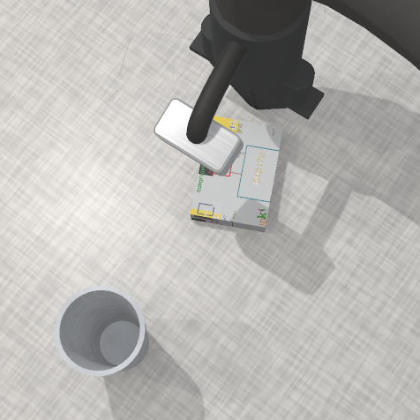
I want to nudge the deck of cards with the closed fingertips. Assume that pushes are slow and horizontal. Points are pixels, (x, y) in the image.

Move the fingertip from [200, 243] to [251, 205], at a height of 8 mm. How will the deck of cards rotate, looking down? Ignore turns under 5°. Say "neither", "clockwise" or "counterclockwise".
counterclockwise
